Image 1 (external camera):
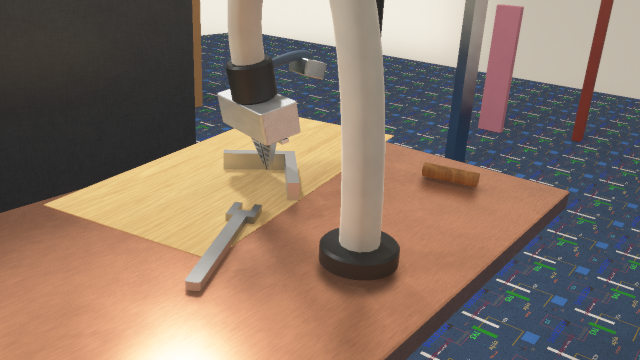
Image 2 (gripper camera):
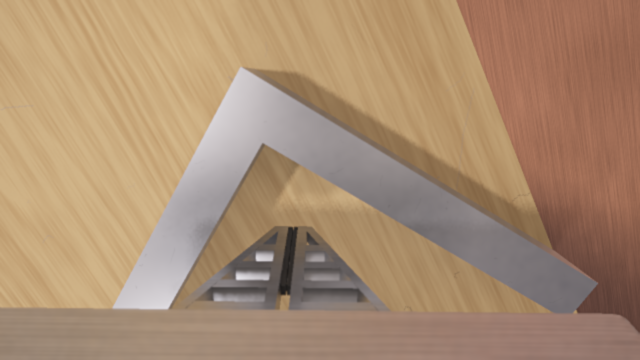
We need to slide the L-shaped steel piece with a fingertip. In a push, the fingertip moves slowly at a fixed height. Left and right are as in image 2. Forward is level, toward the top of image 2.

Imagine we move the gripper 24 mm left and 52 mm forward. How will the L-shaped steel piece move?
It slides, and turns clockwise by about 20° (seen from above).
